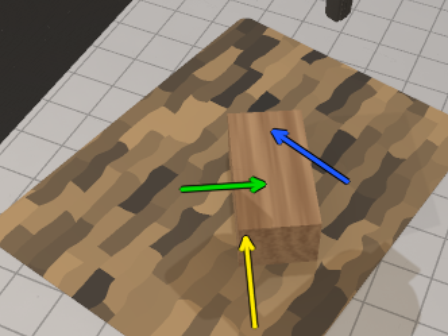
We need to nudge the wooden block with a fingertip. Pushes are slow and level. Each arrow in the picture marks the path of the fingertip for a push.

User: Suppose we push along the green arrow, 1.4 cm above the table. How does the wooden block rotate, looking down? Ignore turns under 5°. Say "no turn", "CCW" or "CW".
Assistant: CW
